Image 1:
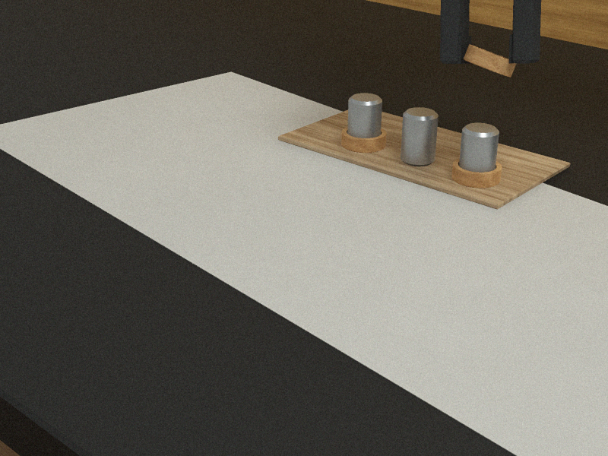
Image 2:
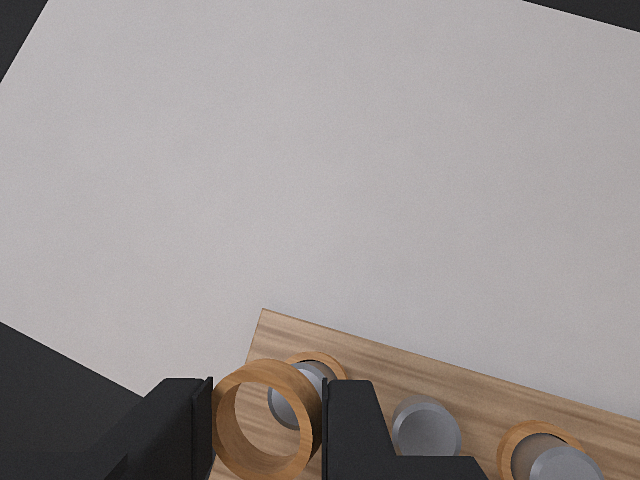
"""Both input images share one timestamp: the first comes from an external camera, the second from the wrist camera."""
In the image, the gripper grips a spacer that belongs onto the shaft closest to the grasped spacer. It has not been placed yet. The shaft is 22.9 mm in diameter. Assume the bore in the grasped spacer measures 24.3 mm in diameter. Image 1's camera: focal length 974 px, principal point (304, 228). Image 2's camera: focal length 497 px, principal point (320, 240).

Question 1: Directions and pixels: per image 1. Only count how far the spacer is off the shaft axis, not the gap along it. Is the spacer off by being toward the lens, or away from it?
Away from the lens, 0.9 mm.
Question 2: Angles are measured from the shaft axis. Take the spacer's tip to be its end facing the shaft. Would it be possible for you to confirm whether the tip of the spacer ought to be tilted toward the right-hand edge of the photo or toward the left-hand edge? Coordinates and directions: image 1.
It ought to be tilted toward the right-hand edge.
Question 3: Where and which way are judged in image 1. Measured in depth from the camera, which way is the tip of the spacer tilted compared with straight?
Toward the camera
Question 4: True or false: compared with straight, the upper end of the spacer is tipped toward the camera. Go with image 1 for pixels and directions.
False
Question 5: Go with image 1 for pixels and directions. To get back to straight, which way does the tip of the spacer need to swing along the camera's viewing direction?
Away from the camera
